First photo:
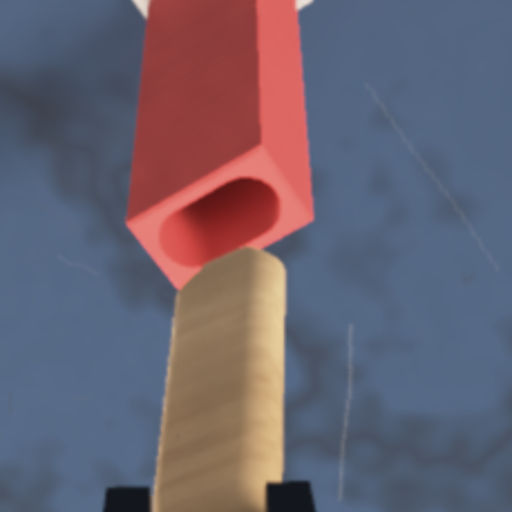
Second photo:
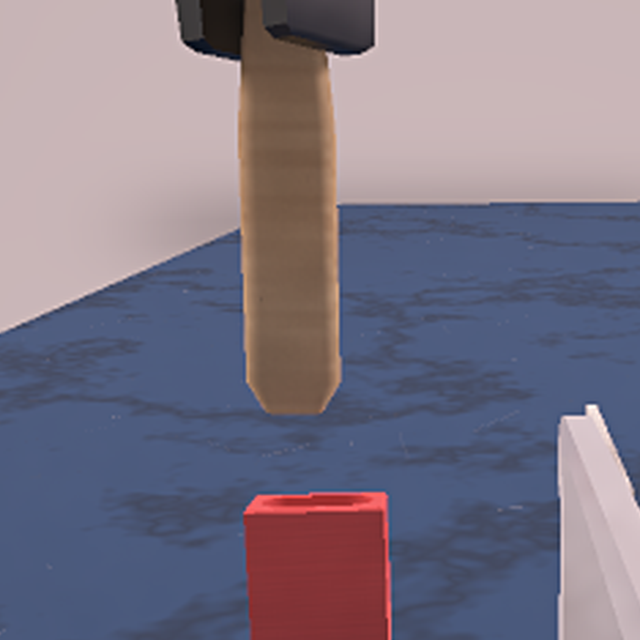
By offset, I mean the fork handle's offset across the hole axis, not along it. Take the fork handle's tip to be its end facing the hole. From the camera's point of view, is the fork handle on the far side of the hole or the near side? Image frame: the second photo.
The near side
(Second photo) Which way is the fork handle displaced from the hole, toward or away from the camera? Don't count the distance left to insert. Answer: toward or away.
toward
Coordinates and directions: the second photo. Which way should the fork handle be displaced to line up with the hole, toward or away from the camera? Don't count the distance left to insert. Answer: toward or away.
away
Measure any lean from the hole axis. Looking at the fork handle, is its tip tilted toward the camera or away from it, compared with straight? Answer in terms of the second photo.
away
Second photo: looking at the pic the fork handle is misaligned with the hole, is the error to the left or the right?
to the left
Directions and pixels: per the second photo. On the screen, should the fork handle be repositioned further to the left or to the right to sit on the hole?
It should be repositioned further to the right.
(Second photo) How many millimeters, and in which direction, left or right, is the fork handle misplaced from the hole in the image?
2.5 mm, left
